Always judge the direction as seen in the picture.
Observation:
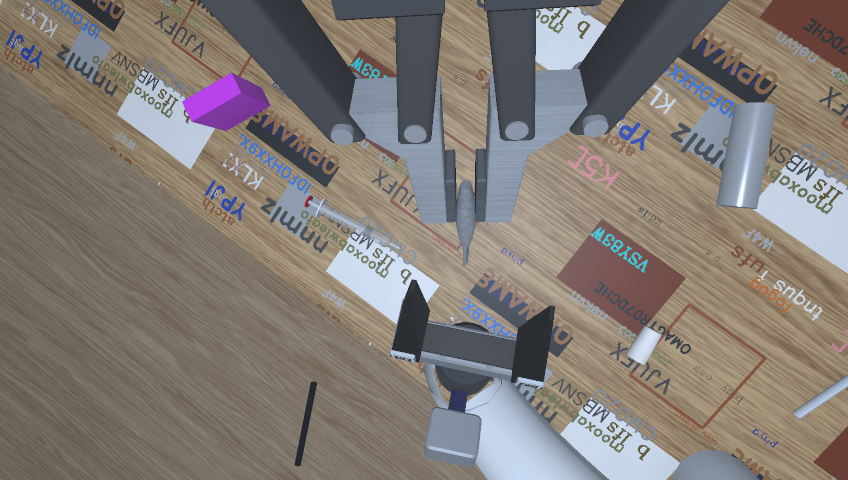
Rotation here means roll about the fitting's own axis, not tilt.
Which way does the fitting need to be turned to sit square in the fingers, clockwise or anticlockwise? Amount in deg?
Anticlockwise, 14°
